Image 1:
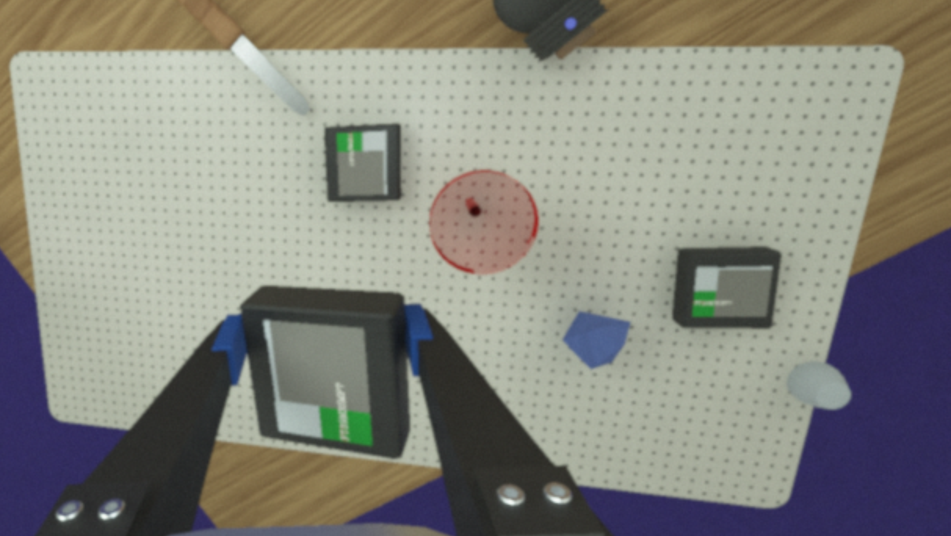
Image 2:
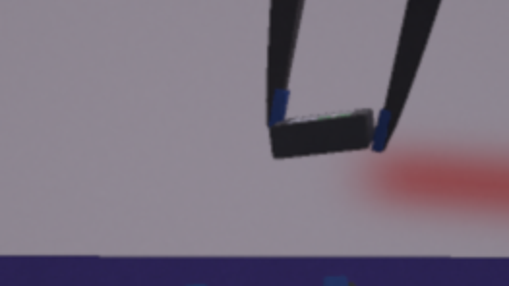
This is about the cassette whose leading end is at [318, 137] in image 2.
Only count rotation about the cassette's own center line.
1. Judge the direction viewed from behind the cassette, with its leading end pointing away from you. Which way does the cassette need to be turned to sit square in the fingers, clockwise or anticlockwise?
Anticlockwise

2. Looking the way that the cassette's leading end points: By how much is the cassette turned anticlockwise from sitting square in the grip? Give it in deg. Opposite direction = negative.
-18
